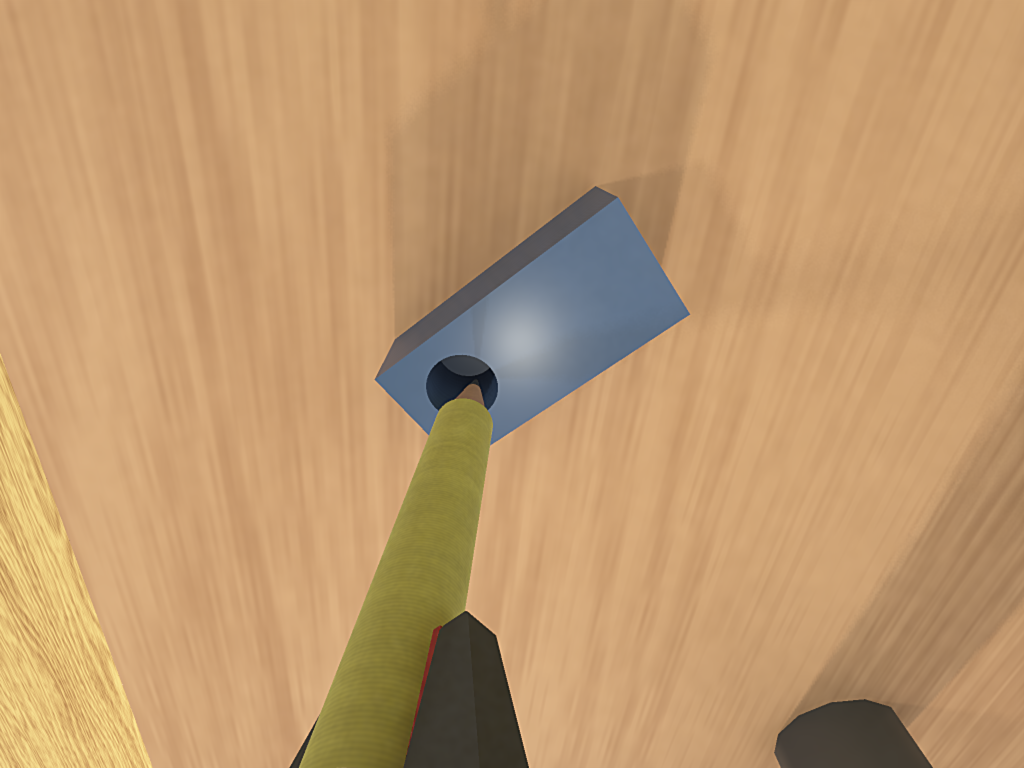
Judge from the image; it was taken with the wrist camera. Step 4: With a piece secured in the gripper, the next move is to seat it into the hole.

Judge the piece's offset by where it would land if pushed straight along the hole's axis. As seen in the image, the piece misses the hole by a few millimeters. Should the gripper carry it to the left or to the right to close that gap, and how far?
To the left, 3.5 mm
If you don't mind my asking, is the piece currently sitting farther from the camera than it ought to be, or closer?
closer
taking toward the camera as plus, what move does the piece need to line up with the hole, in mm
-3.8 mm
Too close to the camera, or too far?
Too close.
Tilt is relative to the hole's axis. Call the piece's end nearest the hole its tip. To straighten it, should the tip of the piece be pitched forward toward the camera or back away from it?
The tip should be pitched forward toward the camera.
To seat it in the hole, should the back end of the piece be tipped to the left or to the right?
right
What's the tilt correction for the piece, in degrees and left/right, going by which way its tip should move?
4° left
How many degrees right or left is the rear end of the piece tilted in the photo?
4° left.
